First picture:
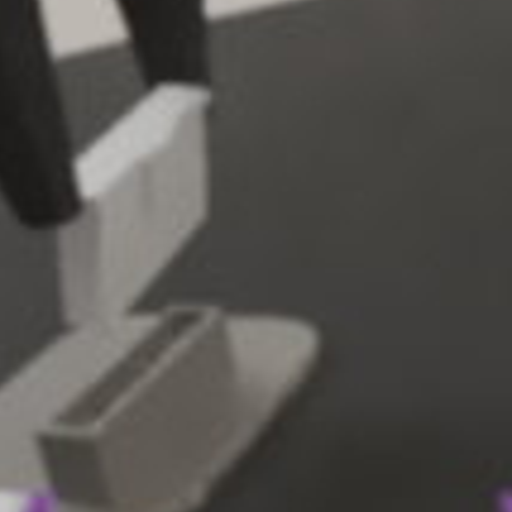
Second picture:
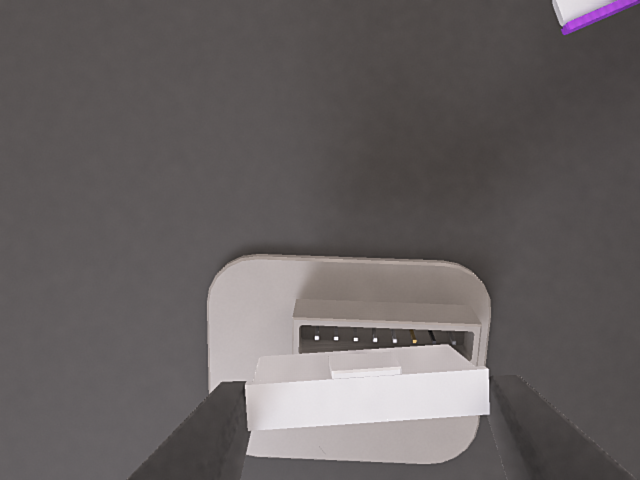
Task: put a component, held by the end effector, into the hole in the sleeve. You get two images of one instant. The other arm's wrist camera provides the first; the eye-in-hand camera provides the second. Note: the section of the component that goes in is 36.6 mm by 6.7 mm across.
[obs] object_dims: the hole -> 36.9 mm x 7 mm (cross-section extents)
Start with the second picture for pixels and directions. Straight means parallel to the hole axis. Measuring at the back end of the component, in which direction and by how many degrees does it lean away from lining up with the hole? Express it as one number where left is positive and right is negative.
-5°
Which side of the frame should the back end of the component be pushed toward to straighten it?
Left
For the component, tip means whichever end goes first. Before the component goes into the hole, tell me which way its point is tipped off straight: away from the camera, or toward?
Away
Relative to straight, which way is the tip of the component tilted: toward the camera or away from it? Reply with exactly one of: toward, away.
away
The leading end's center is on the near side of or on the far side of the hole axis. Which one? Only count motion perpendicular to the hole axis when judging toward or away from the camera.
Near side
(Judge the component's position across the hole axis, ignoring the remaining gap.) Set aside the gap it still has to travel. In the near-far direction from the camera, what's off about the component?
It's too near the camera.
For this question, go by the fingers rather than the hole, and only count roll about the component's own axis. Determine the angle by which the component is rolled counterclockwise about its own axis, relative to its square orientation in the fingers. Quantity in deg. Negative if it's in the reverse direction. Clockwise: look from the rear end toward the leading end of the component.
+1
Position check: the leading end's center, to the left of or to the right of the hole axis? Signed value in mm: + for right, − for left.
-6.6
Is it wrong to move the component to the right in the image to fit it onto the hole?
No
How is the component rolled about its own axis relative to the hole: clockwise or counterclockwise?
Counterclockwise
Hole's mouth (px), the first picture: (134, 364)
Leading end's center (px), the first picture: (141, 265)
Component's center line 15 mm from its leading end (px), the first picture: (135, 173)
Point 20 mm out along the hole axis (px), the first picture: (103, 238)
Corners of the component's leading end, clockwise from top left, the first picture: (168, 208), (207, 214), (108, 333), (64, 324)
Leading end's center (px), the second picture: (355, 367)
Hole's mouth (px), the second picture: (385, 343)
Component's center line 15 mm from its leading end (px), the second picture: (364, 389)
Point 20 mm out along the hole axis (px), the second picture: (394, 389)
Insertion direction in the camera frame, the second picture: [0.03, -0.26, 0.97]
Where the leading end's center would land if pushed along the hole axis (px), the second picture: (353, 339)
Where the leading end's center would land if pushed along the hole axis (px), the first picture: (159, 344)
